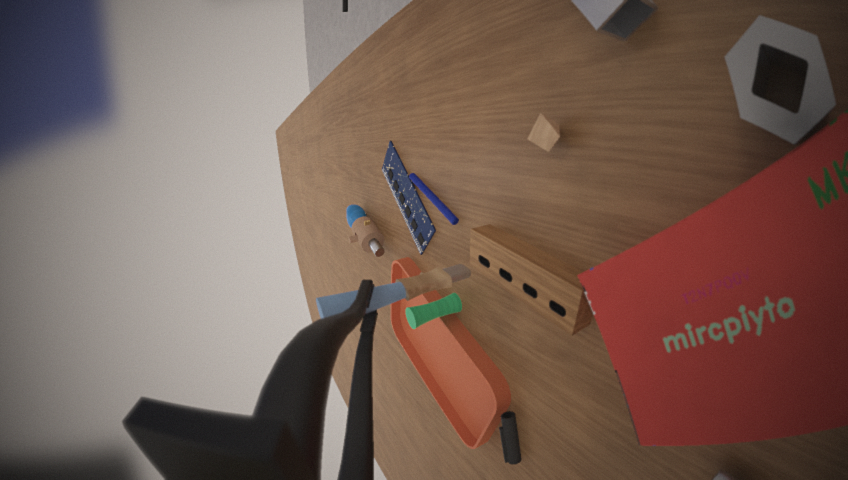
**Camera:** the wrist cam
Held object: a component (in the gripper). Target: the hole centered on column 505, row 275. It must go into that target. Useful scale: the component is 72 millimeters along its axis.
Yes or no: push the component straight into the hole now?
No. Shift the component 8.8 mm toward the bottom of the picture. Then push it straight in.
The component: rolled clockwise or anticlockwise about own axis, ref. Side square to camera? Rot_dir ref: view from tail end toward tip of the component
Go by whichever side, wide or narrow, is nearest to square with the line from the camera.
Clockwise
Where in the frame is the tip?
(466, 270)
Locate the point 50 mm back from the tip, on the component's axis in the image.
(369, 299)
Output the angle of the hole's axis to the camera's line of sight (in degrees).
54°
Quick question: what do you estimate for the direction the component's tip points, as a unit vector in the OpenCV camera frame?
[0.88, -0.22, 0.42]
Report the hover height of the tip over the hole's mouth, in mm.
21.8 mm
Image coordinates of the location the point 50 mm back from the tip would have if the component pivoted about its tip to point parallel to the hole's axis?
(369, 299)
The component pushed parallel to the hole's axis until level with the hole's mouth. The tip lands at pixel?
(500, 258)
